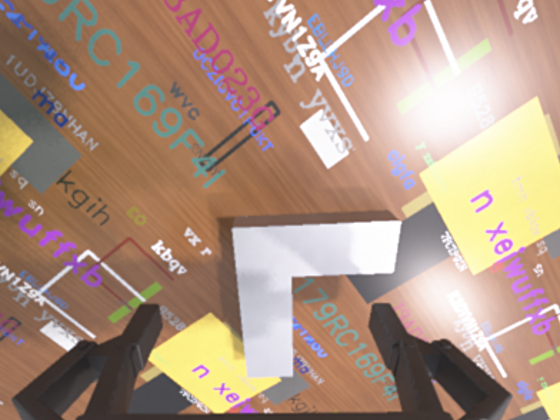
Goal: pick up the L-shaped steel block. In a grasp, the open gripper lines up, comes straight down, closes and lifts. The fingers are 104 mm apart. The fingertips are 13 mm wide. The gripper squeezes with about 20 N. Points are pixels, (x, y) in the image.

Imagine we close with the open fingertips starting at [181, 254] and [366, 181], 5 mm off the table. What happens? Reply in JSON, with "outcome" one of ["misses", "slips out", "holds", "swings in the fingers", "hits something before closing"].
{"outcome": "slips out"}
